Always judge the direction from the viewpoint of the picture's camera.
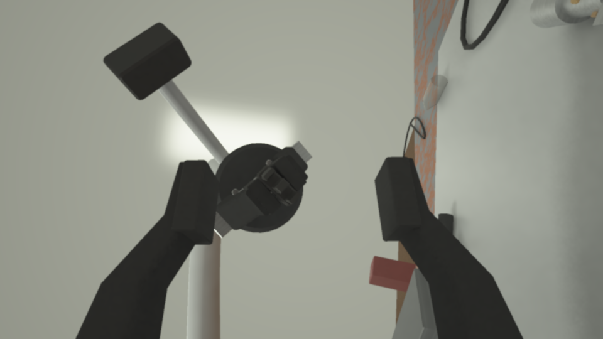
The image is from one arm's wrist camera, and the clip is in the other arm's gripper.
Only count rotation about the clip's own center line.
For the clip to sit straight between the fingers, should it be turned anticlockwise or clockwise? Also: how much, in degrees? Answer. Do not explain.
5° clockwise
